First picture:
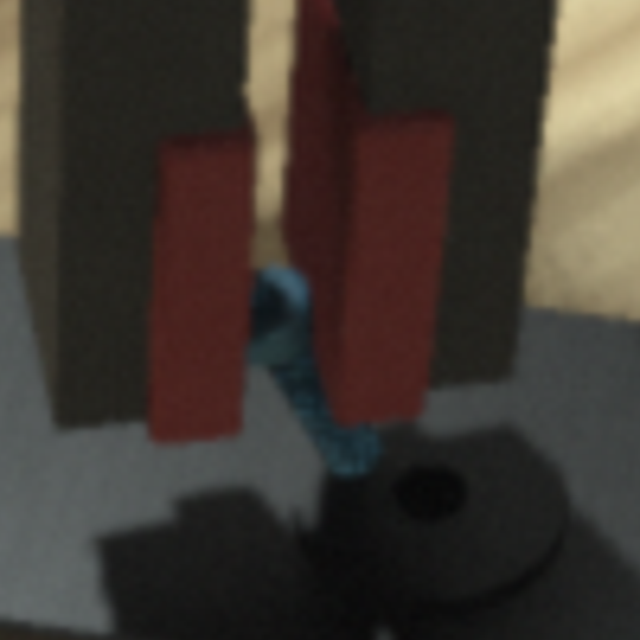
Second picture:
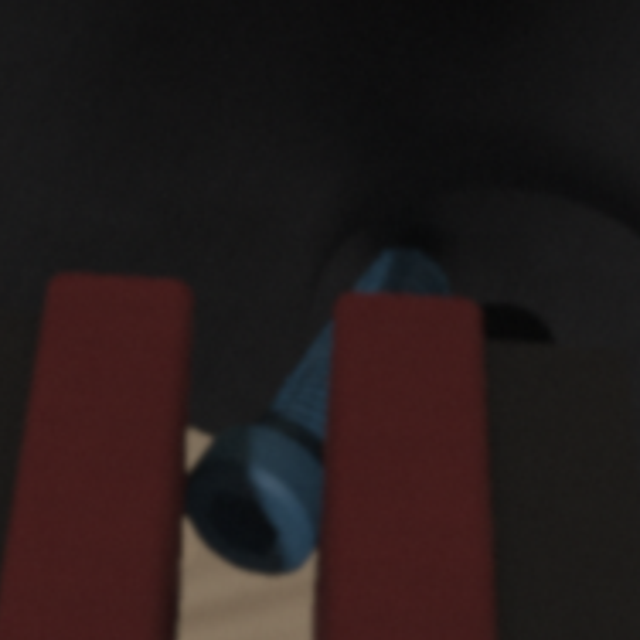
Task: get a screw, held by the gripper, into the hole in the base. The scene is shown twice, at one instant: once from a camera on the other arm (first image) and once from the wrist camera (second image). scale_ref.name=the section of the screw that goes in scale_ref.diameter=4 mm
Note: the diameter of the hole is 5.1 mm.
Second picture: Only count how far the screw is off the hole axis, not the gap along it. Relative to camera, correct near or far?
Far

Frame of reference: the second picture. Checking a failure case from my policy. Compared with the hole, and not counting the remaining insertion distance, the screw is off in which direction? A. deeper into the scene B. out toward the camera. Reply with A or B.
B

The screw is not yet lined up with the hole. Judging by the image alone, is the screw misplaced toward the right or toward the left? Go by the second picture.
Toward the left

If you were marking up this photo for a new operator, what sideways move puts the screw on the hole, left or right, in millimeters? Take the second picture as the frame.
Right, 4 mm

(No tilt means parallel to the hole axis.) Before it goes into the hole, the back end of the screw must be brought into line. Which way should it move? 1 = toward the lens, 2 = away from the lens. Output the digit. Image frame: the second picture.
1

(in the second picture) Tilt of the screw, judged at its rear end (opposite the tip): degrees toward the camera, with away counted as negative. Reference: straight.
-2°

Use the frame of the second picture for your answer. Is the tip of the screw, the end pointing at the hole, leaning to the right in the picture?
Yes
